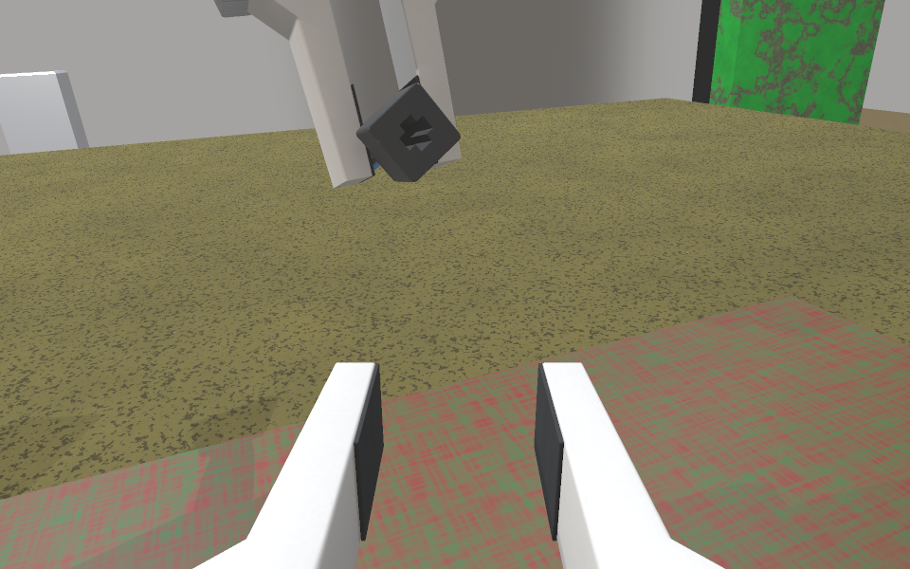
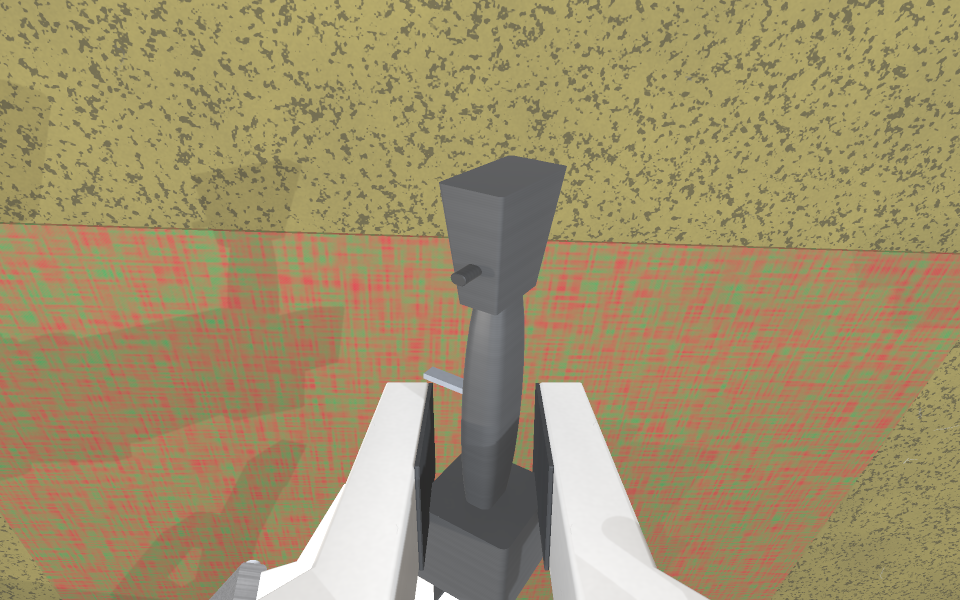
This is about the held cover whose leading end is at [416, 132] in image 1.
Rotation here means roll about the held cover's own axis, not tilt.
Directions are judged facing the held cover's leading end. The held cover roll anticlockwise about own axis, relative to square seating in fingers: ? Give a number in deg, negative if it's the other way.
31
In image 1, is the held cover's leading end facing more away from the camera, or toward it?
Toward
